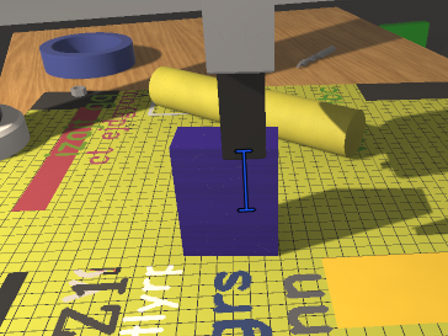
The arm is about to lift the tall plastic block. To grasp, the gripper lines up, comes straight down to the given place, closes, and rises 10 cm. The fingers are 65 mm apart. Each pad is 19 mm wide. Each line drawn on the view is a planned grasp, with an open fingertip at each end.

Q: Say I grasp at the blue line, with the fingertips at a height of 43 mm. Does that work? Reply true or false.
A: true
